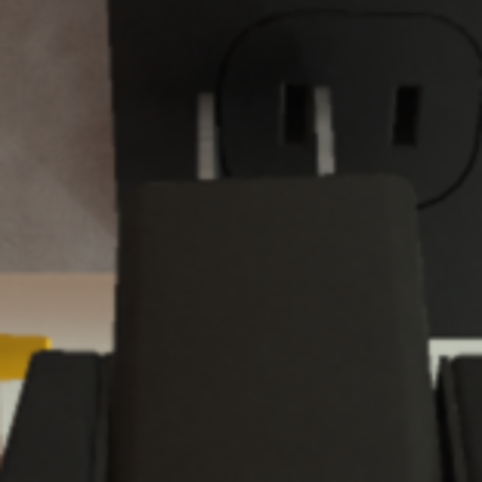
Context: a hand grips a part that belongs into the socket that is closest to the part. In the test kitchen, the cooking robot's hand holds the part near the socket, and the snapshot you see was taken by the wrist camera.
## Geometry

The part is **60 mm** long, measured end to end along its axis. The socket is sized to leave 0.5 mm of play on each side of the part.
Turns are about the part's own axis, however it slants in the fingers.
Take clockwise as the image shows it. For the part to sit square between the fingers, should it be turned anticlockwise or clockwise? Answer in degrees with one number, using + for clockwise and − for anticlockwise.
4.4

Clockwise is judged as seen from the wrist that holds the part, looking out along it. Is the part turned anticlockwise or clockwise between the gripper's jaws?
Anticlockwise

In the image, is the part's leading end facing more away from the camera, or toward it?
Away

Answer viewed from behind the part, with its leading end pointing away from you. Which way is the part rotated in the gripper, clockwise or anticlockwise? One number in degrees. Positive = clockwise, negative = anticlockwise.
-4.4

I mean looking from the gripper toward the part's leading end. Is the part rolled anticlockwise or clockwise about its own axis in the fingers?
Anticlockwise
